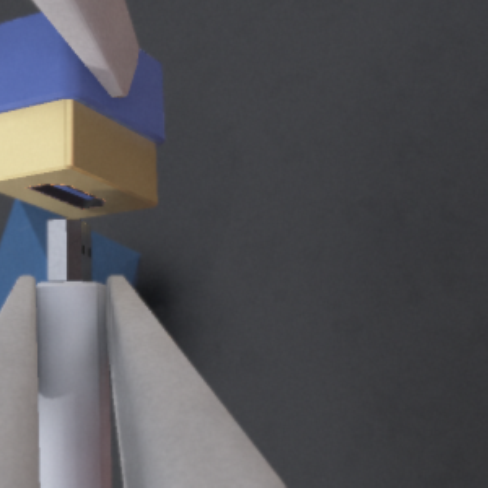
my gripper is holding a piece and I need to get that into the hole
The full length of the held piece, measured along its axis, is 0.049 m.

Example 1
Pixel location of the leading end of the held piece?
[71, 222]
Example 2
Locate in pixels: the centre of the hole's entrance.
[71, 196]
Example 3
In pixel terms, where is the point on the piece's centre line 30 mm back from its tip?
[74, 435]
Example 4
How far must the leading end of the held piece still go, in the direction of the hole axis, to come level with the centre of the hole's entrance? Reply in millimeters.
3.5 mm
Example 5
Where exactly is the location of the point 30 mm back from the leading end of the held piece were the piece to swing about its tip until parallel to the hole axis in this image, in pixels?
[71, 436]
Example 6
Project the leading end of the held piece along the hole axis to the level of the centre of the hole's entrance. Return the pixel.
[71, 199]
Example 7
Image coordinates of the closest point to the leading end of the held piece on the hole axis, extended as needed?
[71, 219]
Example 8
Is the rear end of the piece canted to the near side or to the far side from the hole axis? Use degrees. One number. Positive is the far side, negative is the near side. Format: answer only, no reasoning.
8
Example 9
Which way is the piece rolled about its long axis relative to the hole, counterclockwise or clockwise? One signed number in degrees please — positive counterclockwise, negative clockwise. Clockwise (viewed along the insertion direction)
-23
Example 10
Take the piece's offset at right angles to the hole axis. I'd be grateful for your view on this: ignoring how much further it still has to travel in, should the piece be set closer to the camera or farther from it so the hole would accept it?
closer
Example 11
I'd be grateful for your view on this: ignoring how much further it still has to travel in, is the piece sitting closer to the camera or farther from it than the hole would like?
farther
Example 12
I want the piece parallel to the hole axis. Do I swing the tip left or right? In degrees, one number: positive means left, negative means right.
-1
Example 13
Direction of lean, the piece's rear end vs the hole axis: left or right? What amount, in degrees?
right, 1°
